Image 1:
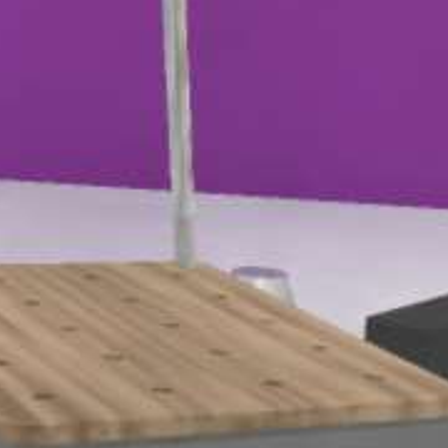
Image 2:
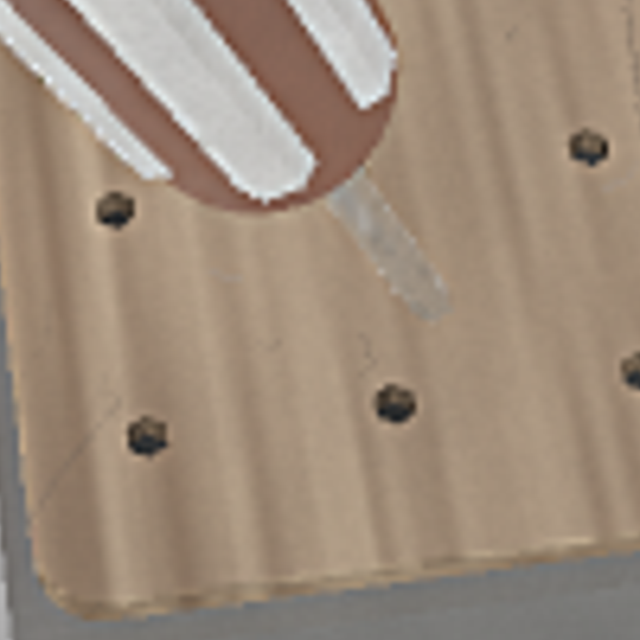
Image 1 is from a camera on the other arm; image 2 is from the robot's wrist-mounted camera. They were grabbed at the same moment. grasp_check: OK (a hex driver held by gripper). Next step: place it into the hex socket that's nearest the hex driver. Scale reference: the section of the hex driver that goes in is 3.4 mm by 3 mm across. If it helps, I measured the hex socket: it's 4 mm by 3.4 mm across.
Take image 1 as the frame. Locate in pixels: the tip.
[185, 266]
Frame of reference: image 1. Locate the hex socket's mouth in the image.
[161, 390]
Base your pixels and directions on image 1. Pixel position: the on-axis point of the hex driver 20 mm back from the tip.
[180, 156]
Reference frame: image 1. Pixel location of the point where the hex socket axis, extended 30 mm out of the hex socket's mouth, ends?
[171, 216]
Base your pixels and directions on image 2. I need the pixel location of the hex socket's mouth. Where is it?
[394, 404]
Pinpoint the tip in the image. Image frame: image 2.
[433, 302]
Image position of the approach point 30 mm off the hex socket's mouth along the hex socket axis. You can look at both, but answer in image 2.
[400, 242]
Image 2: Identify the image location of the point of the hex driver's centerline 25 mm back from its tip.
[384, 238]
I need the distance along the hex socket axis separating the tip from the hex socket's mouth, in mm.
21.8
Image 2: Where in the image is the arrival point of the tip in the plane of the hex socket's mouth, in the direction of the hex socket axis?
[426, 417]
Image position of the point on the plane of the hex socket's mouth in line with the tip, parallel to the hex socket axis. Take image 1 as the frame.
[178, 391]
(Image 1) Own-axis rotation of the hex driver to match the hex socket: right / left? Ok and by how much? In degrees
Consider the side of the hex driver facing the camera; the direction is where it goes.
Can't tell exactly from this view: somewhere between 20.0 degrees left and 20.0 degrees right. I'd look again from closer, or from another side.
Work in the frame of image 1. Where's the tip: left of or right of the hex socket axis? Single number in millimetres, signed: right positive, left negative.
2.9
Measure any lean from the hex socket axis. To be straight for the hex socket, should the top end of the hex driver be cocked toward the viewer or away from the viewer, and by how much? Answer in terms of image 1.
Away from the viewer, 17.6°
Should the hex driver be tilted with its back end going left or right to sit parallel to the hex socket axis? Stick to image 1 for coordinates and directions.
Right
